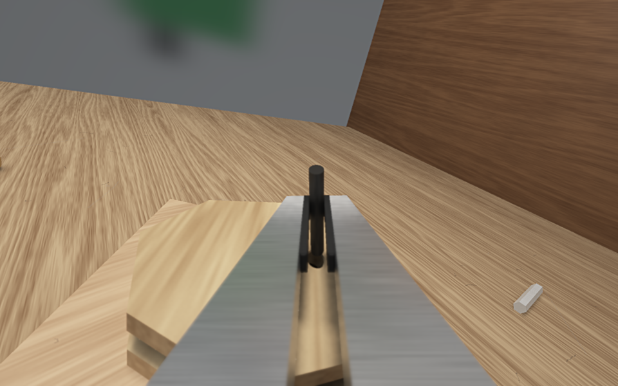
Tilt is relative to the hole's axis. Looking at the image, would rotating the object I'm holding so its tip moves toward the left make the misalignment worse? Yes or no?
No
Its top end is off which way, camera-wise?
Toward the camera.
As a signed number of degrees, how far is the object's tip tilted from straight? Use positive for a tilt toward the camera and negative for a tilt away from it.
-4°
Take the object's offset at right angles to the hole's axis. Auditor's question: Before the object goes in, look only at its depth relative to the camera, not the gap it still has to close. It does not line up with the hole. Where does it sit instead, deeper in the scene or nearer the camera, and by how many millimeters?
Deeper in the scene, 2.2 mm
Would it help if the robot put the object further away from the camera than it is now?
No
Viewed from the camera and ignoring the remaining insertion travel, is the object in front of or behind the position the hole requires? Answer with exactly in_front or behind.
behind
